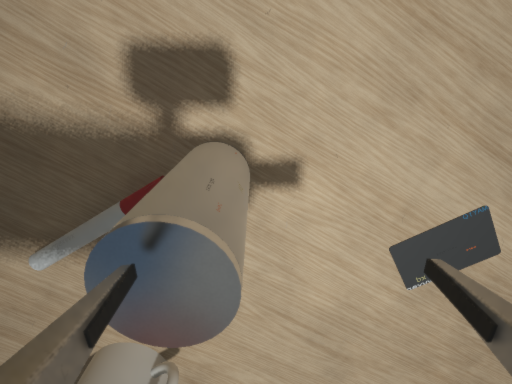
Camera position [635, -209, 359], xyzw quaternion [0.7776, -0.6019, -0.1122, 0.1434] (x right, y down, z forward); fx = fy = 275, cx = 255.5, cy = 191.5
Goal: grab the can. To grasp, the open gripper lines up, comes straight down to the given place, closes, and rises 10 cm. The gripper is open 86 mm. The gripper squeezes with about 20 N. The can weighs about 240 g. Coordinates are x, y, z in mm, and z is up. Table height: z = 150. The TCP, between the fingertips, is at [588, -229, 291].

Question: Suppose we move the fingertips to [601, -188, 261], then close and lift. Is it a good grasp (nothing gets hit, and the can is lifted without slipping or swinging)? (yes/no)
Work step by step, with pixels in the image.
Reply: Open fingertips: [62, 169] and [293, 164]
Their height above the table: 111 mm
Way in: clear.
Between the pads: nothing. They close 8 mm to the side of it.
Answer: no

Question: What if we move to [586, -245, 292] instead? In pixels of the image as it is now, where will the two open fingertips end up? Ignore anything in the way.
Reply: [189, 289] and [475, 284]

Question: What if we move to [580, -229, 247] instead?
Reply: [173, 224] and [362, 220]

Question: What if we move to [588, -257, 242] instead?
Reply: [238, 218] and [420, 215]

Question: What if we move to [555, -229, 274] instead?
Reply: [145, 308] and [362, 305]

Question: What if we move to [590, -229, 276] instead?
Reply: [154, 238] and [402, 233]

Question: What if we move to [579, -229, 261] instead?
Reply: [163, 242] and [372, 238]
